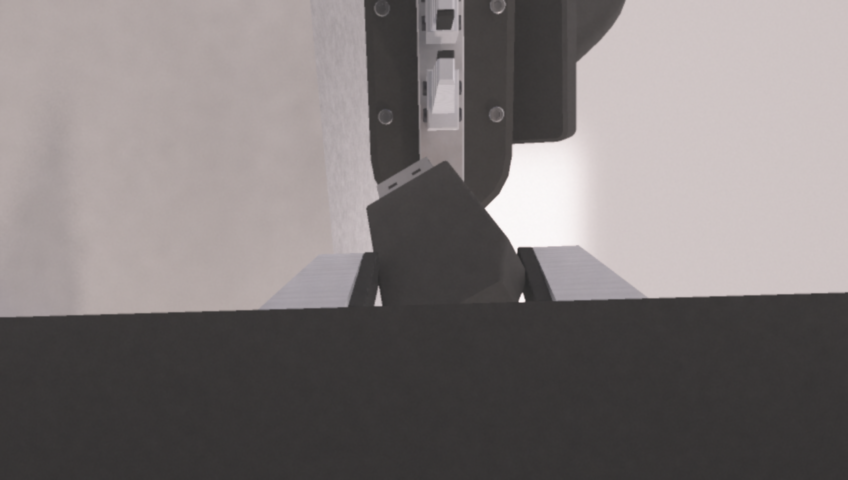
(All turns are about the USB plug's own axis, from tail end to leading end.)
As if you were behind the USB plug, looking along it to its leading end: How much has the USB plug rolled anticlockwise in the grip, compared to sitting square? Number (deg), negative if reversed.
25.8
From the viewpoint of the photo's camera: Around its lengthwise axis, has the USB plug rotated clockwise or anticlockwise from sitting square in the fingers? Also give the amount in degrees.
25.8° anticlockwise
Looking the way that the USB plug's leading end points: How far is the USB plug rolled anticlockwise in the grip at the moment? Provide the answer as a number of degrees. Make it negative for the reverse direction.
25.8
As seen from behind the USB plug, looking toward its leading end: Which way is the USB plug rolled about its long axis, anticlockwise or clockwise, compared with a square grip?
Anticlockwise
